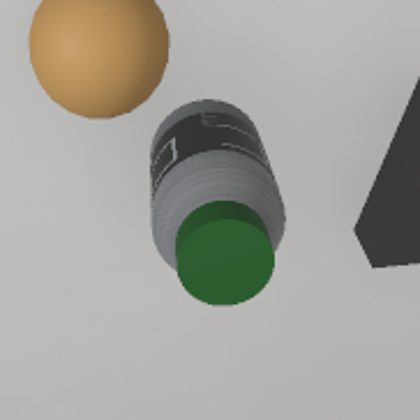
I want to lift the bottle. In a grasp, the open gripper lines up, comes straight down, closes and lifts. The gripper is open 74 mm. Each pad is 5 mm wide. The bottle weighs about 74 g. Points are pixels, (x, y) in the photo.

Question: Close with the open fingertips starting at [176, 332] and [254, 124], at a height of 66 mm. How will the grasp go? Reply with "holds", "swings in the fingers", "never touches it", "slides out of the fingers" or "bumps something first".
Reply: holds
